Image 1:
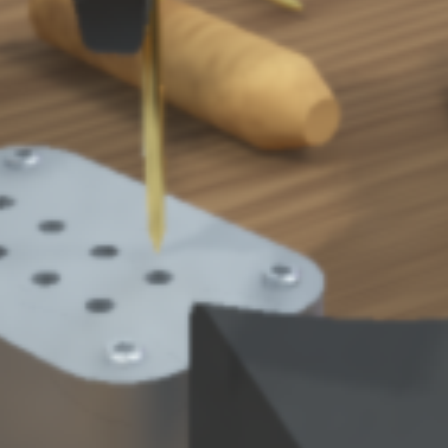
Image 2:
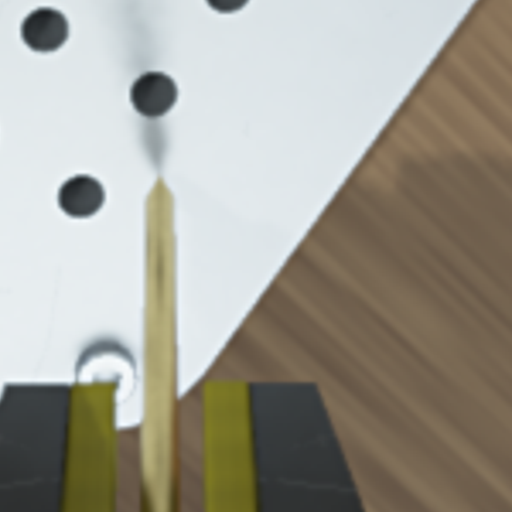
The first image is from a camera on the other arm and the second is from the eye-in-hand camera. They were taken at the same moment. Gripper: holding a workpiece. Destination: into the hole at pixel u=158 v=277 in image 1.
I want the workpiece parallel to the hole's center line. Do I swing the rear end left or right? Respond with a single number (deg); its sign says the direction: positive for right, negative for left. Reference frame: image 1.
1

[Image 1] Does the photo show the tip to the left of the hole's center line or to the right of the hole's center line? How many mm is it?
left, 0.1 mm

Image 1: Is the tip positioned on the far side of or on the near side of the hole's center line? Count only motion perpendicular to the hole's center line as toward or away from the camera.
far side

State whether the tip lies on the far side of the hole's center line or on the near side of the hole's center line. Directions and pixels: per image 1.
far side

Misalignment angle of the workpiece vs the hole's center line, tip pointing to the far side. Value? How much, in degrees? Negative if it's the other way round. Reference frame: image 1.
5

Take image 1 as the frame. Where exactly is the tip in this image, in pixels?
x=157, y=252

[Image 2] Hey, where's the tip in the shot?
x=160, y=176

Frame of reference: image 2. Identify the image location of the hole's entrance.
x=81, y=196

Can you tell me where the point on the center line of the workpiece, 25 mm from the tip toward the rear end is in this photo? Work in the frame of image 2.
x=160, y=439

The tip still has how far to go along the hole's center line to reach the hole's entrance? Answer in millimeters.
0.2 mm

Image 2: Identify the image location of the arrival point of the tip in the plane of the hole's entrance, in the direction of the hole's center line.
x=159, y=175

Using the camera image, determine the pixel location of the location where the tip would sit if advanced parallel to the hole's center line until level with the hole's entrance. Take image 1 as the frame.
x=157, y=254
